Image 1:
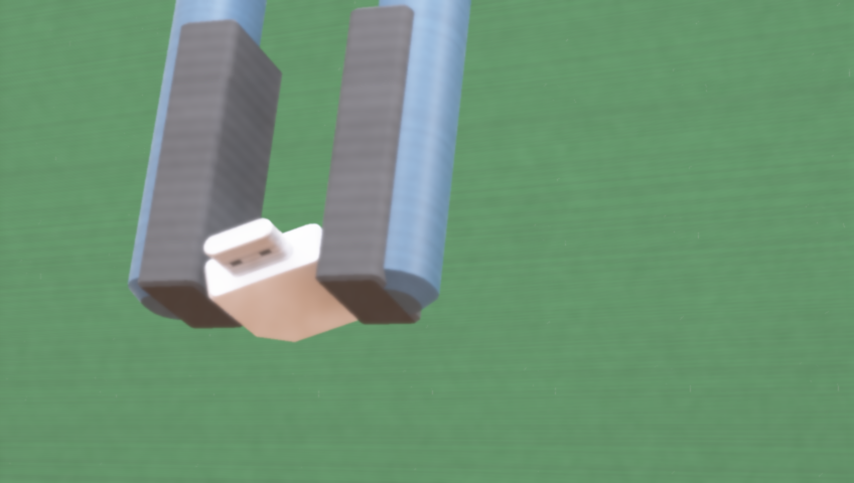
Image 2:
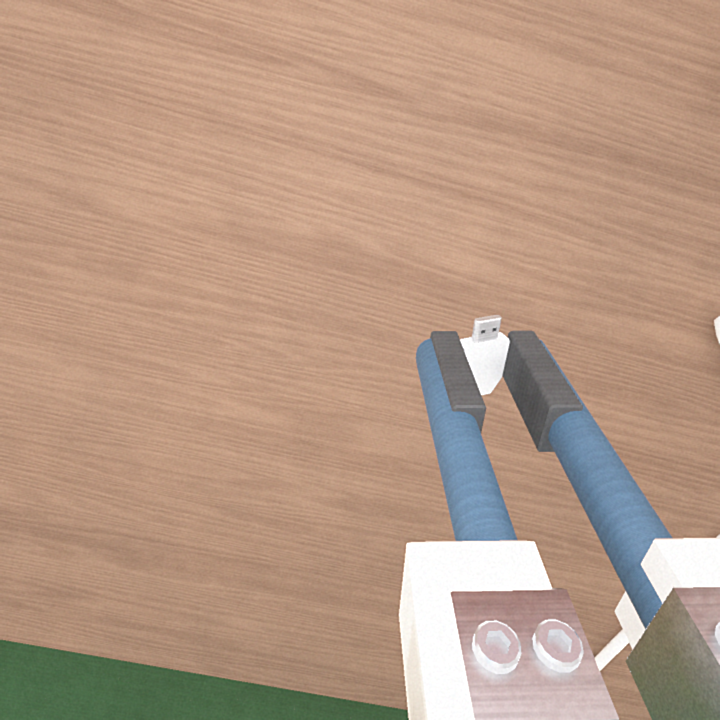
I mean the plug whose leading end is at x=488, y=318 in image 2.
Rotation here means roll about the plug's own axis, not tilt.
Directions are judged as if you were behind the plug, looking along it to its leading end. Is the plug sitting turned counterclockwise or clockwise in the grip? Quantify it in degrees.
18 deg clockwise
